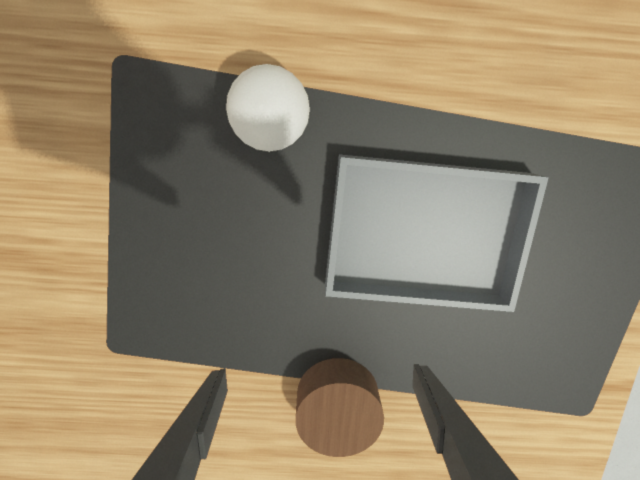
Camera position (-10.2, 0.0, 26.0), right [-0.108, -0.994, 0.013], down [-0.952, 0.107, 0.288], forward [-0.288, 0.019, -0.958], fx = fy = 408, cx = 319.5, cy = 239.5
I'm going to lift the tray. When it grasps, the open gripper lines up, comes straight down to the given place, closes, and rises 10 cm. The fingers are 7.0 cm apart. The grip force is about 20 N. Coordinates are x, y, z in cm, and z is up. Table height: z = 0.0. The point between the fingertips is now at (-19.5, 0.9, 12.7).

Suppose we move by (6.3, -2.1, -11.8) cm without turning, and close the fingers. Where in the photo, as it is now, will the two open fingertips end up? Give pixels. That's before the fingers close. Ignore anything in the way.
(282, 168) and (397, 165)

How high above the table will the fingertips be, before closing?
1.0 cm

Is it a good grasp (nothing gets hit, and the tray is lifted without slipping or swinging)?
No
